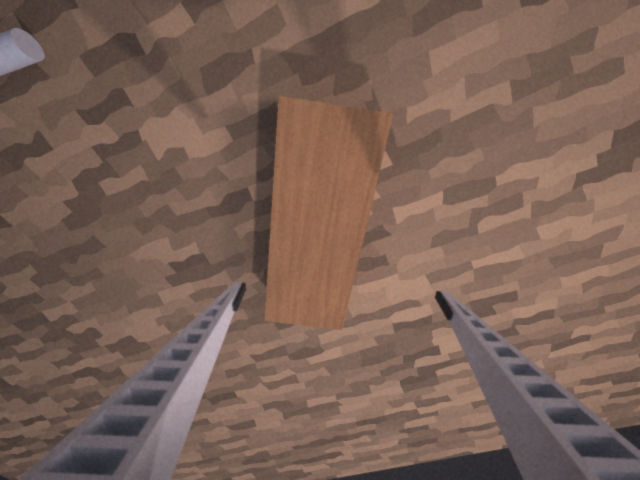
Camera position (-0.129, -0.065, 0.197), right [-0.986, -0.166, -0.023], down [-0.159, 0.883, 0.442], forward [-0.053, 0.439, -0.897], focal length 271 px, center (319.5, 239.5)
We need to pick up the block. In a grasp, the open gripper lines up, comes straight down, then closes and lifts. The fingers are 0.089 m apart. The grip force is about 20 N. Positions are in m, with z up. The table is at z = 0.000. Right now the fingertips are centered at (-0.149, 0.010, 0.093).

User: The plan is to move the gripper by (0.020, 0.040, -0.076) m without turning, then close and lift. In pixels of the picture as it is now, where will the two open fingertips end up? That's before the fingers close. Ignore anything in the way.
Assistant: (244, 265) and (358, 270)

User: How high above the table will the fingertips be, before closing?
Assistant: 0.017 m

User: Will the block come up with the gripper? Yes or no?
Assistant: Yes
